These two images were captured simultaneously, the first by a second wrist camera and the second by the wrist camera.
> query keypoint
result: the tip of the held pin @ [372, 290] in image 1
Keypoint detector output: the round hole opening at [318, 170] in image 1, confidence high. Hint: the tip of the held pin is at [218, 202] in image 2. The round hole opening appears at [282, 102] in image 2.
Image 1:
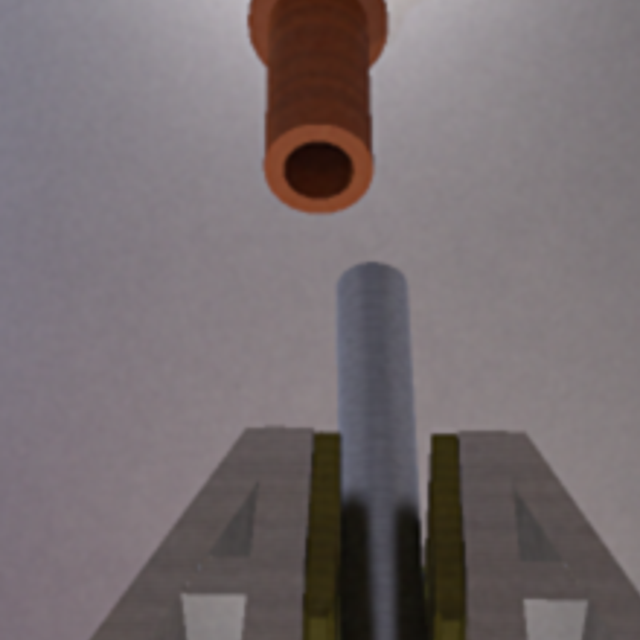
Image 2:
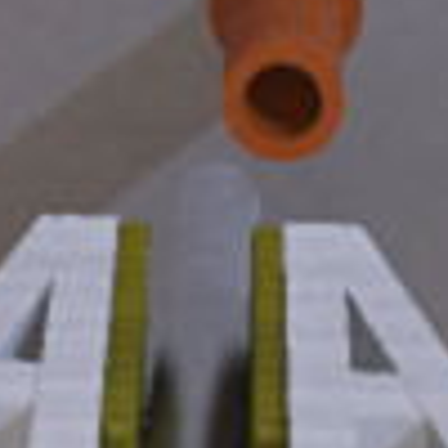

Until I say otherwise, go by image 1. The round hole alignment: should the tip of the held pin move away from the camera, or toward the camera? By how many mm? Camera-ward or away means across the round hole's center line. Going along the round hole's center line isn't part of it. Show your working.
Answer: Image 1: tip at [372, 290], round hole at [318, 170]
Image 2: tip at [218, 202], round hole at [282, 102]
Let g be the gap along the axis, d the offset away from image 1's camera, and s the offset to the right in image 1
s ≈ 4.4 mm
In image 1 it looks 9.4 mm out along the axis: 0.62 g + 0.78 d - 0.02 s = 9.4
In image 2 it looks 7.1 mm out along the axis: 0.37 g - 0.93 d + 0.01 s = 7.1
Solving: g = 16.6 mm, d = -1.0 mm
Answer: Away, 1.0 mm
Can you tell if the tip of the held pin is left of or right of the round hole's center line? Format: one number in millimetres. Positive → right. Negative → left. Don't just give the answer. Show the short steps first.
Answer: Tip at [372, 290], round hole at [318, 170]
Gap along the axis ≈ 16.5 mm
Pushed straight in, it lands at [367, 160]
Its miss has a component of 49.1 px right
Scale that way ≈ 11.18 px/mm
Offset = 49.1 / 11.18 = 4.4 mm
Answer: 4.4
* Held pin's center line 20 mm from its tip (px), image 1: [378, 476]
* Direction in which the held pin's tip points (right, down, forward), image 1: [-0.03, -0.82, 0.57]
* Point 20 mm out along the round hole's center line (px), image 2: [278, 212]
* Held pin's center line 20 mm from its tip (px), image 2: [204, 340]
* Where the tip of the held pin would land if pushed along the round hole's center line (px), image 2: [227, 112]
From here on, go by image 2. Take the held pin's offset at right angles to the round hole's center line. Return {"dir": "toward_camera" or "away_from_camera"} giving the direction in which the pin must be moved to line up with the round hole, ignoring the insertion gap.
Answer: {"dir": "toward_camera"}
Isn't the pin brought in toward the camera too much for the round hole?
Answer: No
